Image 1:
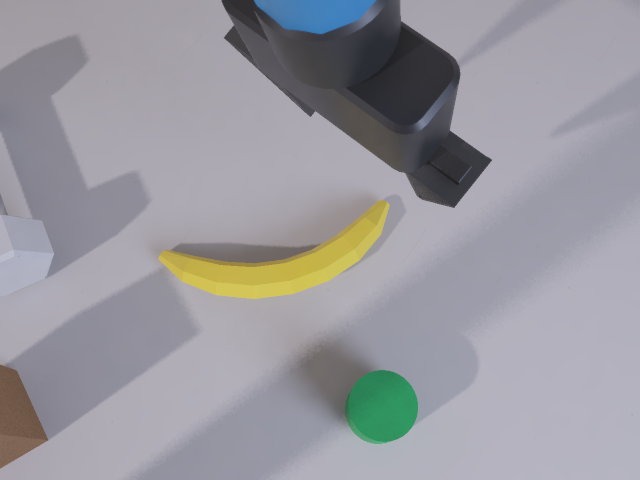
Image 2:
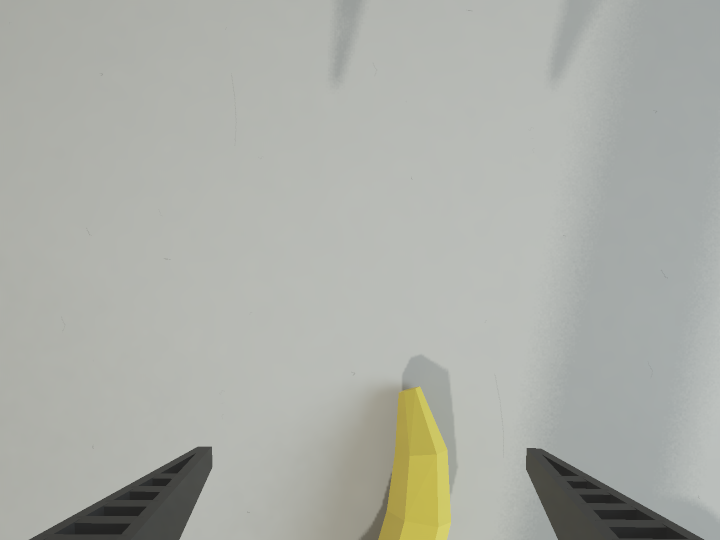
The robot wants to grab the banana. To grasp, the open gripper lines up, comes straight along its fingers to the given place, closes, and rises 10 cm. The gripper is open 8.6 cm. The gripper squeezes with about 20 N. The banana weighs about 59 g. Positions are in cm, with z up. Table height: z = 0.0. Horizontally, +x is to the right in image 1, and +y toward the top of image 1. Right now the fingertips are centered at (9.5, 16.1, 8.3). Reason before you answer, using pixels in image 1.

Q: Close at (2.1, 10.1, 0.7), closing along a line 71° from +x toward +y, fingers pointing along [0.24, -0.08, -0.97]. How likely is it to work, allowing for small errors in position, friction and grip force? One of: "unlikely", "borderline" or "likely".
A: Open fingertips: (231, 334) and (274, 224)
Their height above the table: 0.7 cm
Way in: clear.
The fingers overlap it by 1.7 cm from their tips.
Width at the pads: 2.8 cm
Once gripped, the pads press on it about 10° from head-on.
Weight: about 59 g
Center of mass: (285, 264)
The pads can hold that.
Answer: likely
